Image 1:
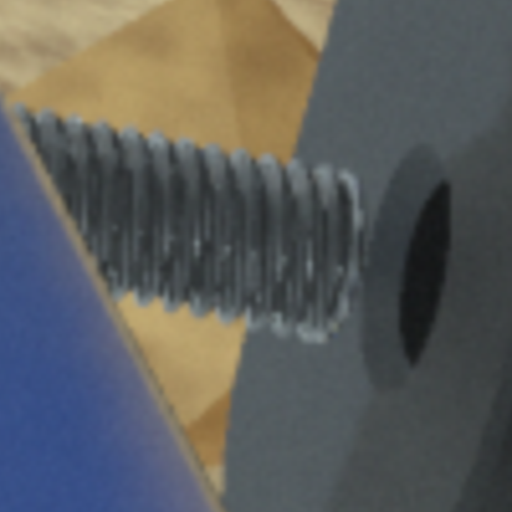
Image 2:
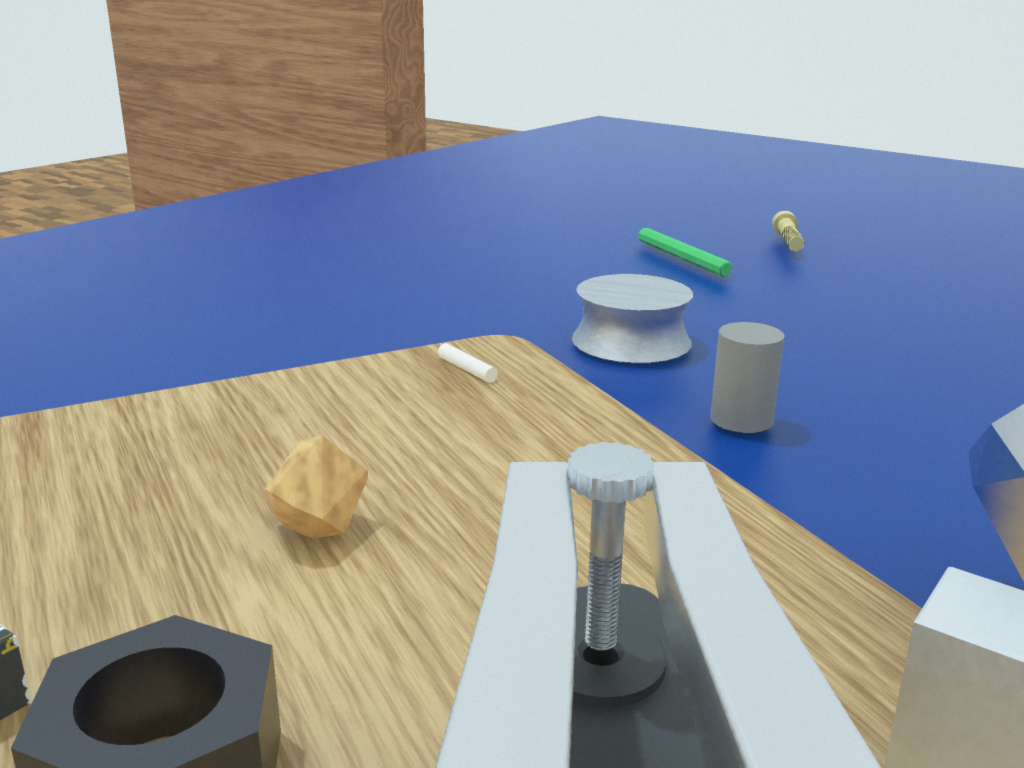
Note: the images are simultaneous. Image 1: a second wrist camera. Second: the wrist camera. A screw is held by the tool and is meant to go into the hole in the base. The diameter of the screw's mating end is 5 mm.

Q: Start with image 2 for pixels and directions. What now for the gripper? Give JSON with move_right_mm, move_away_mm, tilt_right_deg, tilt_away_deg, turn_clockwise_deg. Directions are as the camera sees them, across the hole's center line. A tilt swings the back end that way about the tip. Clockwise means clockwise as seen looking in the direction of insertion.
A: {"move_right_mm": 0.1, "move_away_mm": 0.1, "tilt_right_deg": 0, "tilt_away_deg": 0, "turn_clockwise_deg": 0}
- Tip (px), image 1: [339, 258]
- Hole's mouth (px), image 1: [404, 268]
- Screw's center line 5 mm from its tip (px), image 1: [166, 222]
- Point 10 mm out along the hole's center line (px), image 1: [58, 196]
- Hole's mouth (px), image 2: [600, 650]
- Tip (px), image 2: [600, 640]
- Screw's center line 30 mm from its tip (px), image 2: [610, 466]
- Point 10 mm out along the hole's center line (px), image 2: [603, 596]
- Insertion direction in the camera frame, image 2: [-0.01, 0.92, 0.40]
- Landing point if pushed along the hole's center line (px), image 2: [600, 651]
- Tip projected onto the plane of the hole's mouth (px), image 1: [404, 271]
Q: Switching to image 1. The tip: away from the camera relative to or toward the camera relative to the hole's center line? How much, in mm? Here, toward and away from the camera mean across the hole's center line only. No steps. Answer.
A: 0.0 mm
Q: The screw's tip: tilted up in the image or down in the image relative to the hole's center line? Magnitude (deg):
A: 0 degrees
